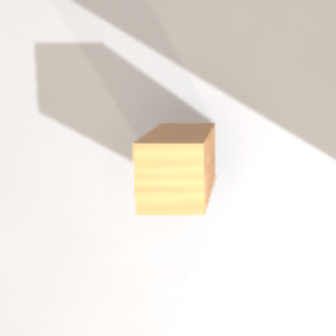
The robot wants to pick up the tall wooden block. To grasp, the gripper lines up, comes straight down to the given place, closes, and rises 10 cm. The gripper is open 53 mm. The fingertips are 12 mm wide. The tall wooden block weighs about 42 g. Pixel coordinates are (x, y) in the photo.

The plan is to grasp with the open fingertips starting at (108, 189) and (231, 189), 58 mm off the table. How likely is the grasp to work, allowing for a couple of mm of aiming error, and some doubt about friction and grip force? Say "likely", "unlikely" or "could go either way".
likely
